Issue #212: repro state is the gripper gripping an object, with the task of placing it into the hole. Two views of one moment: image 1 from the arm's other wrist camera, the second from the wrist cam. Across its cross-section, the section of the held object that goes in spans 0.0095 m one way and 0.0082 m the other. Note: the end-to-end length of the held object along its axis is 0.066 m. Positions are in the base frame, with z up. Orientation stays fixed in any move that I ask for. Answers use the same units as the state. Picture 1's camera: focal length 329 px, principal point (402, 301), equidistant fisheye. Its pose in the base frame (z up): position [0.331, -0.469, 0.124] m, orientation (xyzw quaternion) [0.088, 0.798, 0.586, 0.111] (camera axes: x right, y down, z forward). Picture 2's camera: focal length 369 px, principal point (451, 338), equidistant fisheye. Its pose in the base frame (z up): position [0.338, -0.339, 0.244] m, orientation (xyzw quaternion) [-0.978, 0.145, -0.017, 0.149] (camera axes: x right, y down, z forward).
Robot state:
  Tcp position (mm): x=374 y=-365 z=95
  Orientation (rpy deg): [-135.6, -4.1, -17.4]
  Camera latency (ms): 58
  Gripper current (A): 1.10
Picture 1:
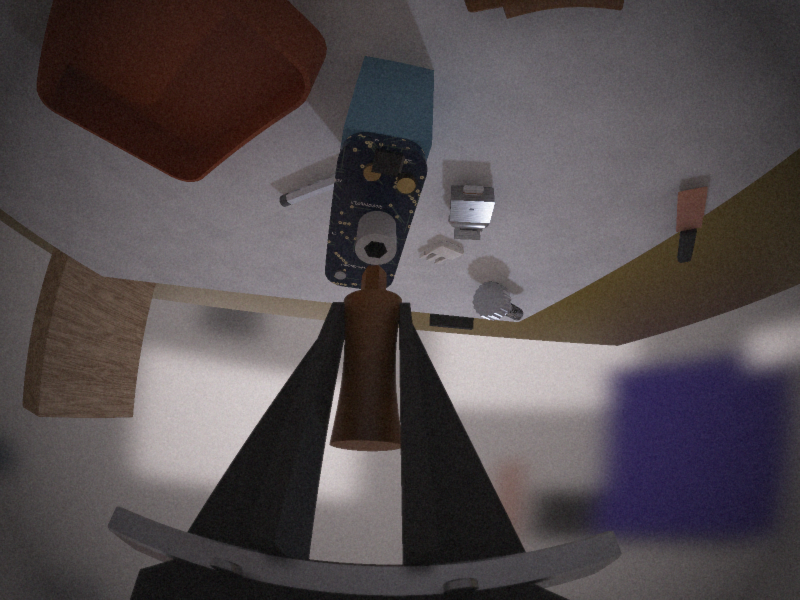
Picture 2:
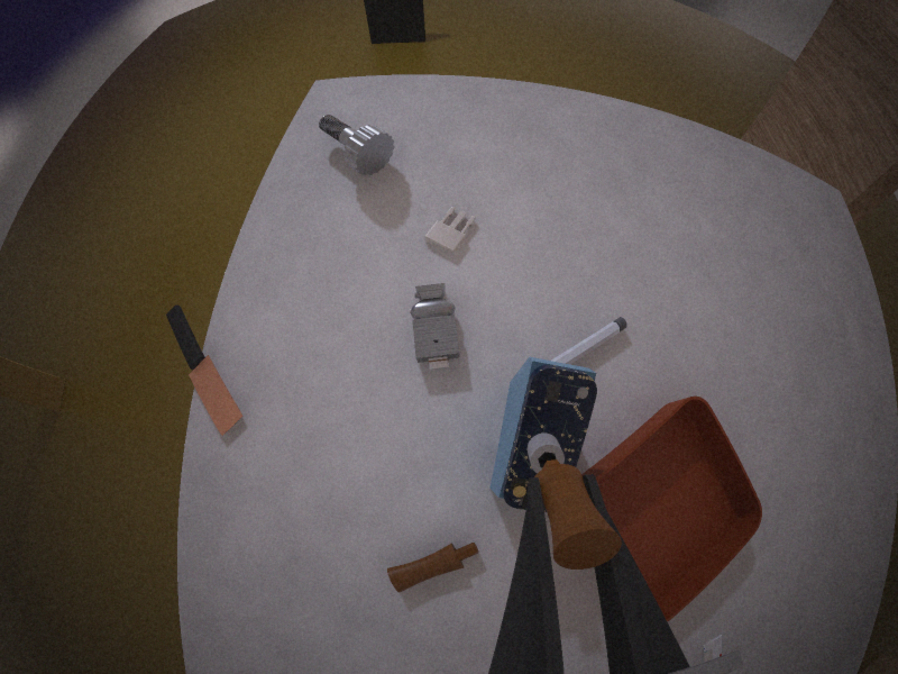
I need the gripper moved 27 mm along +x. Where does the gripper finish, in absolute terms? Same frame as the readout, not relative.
x=401 y=-365 z=95
